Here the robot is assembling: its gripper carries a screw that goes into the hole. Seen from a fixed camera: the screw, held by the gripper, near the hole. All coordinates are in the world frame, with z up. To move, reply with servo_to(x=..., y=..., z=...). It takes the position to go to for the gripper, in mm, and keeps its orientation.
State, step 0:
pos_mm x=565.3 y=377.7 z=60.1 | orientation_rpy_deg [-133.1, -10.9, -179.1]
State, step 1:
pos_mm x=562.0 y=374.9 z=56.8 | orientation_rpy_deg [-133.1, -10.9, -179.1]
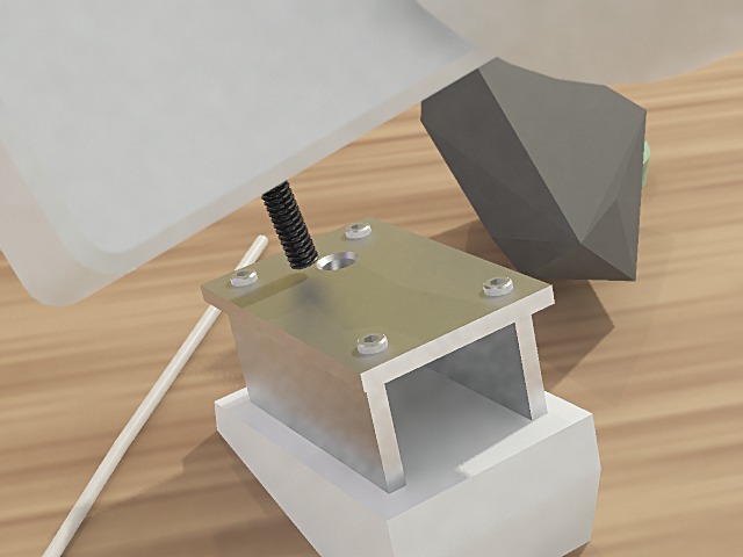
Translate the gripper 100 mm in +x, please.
servo_to(x=662.0, y=374.9, z=56.8)
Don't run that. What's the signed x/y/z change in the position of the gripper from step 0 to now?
x=-3.3 y=-2.8 z=-3.3
